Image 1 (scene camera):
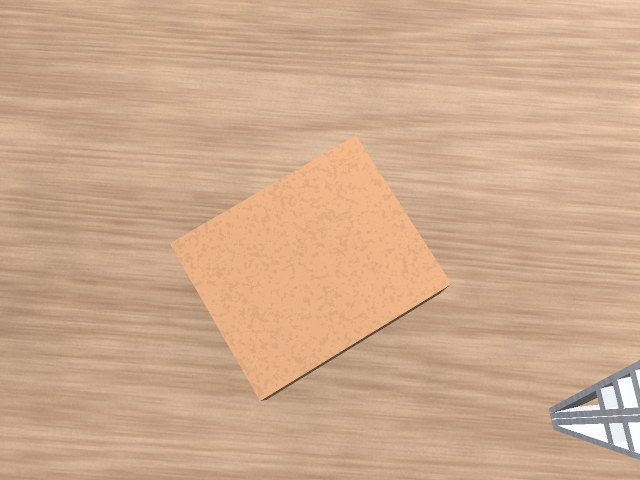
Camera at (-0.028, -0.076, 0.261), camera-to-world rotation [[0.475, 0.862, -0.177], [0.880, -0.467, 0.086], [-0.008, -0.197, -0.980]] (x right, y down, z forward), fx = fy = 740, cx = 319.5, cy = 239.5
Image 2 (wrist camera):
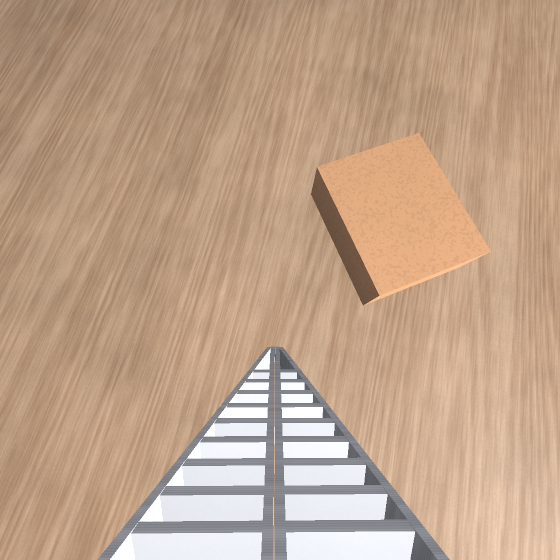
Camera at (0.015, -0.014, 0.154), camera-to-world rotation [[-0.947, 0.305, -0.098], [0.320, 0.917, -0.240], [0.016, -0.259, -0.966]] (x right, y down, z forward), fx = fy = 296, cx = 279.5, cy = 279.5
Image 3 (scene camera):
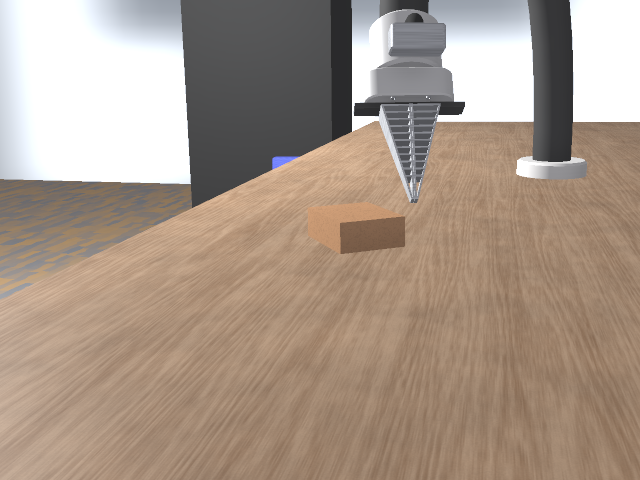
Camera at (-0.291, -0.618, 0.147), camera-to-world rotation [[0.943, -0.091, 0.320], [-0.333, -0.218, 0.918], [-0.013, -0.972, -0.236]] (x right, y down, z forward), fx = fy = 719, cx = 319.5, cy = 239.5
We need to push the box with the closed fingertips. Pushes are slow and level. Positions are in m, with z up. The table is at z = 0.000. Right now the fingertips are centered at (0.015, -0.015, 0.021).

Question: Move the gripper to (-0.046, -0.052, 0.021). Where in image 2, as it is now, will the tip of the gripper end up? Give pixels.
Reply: (370, 240)

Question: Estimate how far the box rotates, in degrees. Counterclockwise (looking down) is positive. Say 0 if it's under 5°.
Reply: 0
